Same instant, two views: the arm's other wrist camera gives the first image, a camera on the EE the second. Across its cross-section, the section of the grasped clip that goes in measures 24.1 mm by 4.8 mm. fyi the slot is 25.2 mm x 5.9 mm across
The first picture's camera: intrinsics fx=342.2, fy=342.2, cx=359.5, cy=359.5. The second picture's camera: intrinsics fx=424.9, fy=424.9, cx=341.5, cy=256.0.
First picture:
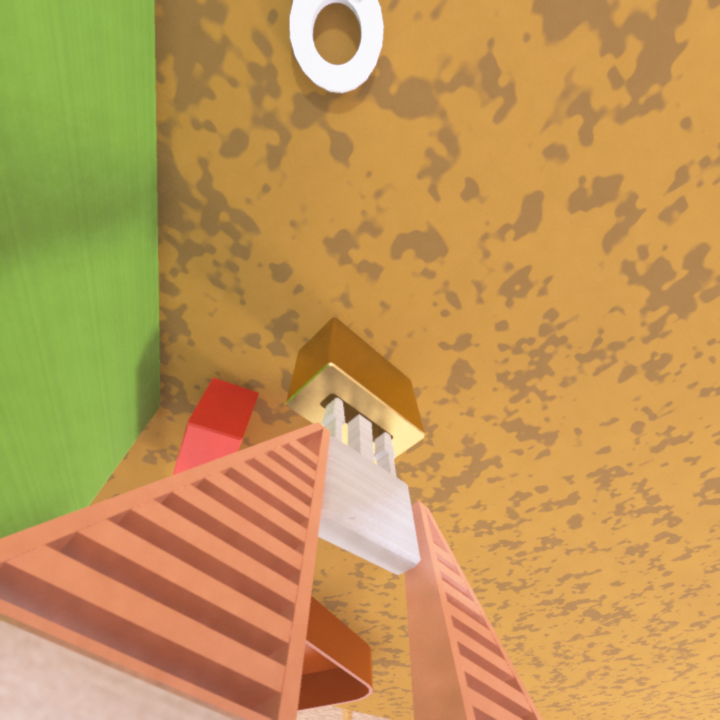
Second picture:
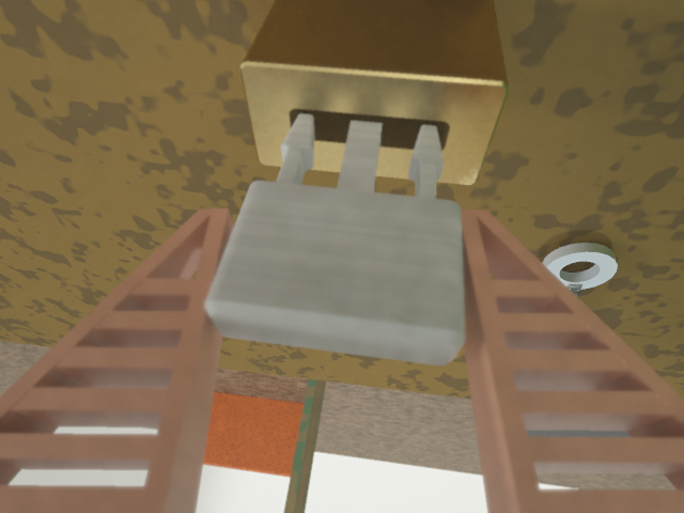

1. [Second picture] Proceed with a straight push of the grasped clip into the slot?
Yes. It's lined up and straight, so guide it straight in.
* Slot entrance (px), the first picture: [358, 421]
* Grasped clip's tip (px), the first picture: [359, 421]
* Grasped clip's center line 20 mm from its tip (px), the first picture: [361, 479]
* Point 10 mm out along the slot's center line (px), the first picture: [358, 447]
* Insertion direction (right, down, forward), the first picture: [-0.03, -0.54, 0.84]
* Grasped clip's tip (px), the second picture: [366, 132]
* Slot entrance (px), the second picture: [367, 130]
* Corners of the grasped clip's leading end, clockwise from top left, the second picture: [298, 113], [437, 126], [431, 150], [300, 138]
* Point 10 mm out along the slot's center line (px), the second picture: [360, 173]
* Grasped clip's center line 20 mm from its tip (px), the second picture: [349, 227]
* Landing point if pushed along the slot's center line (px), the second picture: [366, 131]
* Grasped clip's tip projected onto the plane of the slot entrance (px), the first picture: [359, 421]
